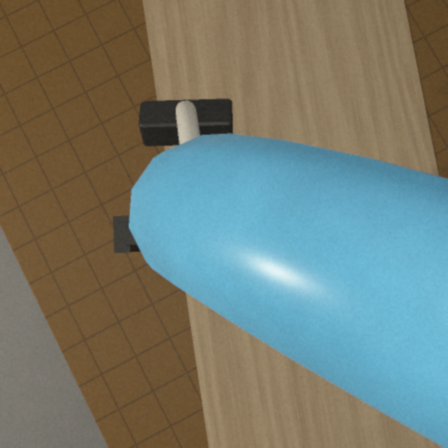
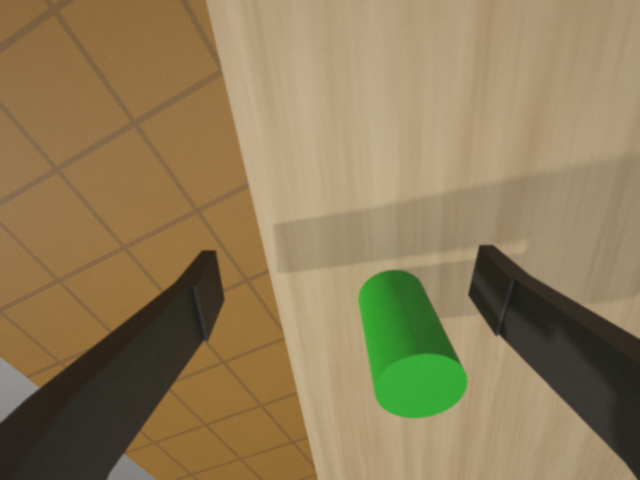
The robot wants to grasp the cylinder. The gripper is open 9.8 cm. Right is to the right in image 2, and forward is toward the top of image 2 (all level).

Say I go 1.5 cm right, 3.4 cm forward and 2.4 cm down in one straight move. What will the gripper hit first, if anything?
The table
